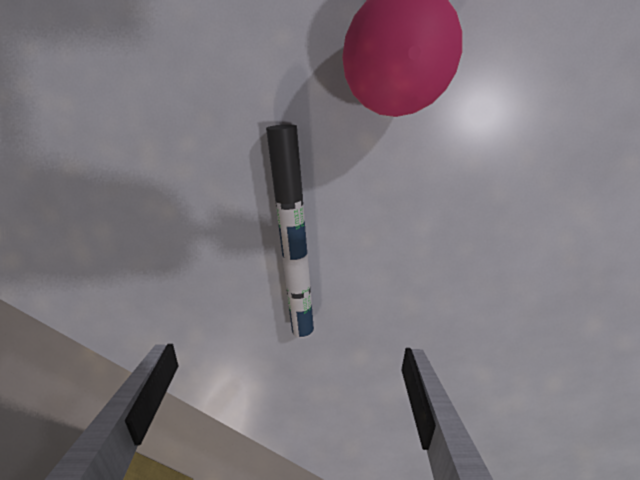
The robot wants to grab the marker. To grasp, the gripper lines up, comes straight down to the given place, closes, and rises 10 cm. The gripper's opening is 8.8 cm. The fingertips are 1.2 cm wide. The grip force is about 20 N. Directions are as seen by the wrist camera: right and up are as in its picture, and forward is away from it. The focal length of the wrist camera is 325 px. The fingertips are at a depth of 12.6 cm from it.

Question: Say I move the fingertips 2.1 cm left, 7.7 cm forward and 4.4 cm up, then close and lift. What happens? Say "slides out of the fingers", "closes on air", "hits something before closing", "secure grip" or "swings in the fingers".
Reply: secure grip

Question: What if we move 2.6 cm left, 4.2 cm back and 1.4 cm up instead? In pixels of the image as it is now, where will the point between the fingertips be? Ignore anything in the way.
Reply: (172, 360)
